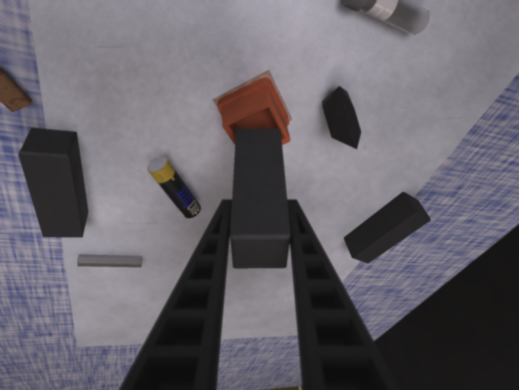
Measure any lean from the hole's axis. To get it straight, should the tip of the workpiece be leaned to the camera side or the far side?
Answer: Lean it 3° to the camera side.

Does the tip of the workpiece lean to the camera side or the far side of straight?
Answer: It leans to the far side, by 3°.

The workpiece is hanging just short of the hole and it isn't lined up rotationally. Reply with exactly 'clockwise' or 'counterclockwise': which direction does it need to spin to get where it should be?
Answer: counterclockwise

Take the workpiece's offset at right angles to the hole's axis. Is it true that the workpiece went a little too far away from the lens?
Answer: Yes

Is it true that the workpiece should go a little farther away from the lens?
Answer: No

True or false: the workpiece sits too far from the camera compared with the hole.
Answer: True

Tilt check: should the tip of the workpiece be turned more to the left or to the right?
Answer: left

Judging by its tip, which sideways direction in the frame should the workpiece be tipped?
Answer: Left
